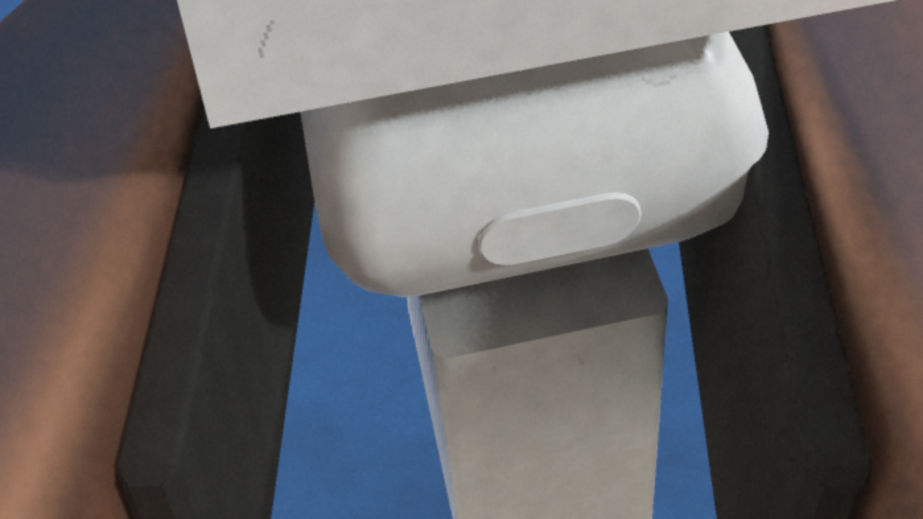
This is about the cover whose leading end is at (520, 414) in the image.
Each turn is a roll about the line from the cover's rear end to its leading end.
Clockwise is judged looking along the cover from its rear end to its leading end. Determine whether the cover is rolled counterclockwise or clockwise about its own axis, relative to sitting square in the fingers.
counterclockwise
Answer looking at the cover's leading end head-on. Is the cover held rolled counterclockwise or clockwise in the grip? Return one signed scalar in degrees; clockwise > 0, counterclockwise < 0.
12
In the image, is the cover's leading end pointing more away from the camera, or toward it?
away
